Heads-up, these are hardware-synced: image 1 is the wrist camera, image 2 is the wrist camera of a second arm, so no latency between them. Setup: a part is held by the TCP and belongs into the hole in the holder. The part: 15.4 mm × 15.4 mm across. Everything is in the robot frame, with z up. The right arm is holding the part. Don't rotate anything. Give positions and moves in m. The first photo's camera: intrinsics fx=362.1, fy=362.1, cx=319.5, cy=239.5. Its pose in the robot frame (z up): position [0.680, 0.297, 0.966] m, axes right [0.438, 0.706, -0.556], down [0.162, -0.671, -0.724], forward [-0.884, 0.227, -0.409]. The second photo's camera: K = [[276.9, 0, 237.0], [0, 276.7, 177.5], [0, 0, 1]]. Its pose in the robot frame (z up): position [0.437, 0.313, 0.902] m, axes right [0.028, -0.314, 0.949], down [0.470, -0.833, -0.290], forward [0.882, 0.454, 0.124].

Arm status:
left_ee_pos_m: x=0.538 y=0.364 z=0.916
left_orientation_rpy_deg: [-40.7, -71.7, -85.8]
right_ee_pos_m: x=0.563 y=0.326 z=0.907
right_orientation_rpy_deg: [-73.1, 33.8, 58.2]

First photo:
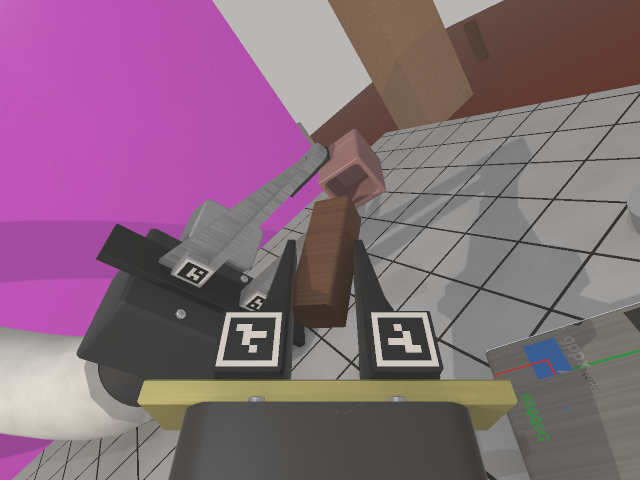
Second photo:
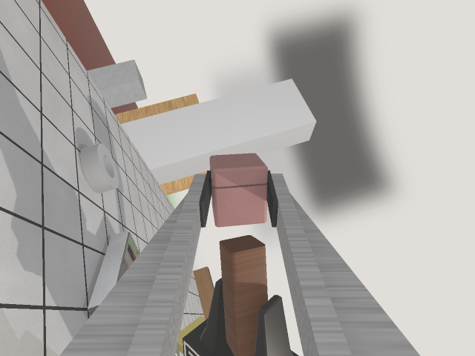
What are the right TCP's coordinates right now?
x=0.563 y=0.326 z=0.907

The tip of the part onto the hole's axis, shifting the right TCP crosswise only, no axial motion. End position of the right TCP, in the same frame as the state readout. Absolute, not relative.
x=0.568 y=0.332 z=0.907

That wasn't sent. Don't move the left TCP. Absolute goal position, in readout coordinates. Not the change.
x=0.538 y=0.364 z=0.916
